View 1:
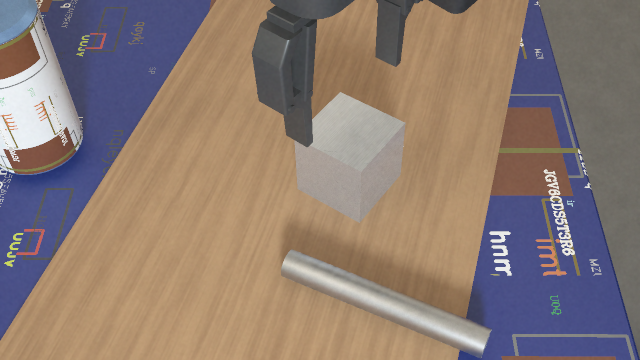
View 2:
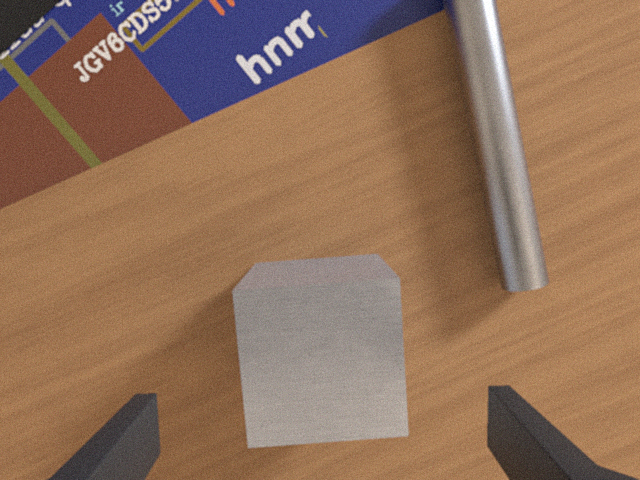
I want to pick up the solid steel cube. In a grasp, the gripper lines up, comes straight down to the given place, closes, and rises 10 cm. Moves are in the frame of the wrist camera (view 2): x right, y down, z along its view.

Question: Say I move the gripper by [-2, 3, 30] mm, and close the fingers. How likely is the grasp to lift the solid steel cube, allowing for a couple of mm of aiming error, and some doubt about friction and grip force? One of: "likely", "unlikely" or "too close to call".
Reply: too close to call
